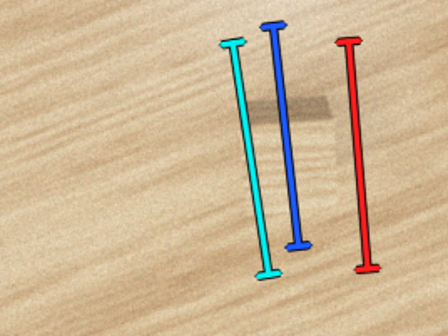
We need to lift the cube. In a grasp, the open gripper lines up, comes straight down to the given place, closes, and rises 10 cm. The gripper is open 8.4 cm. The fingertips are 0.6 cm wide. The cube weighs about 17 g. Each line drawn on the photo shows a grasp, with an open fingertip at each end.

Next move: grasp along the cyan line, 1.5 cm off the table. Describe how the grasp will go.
It's held firmly, and lifts cleanly.
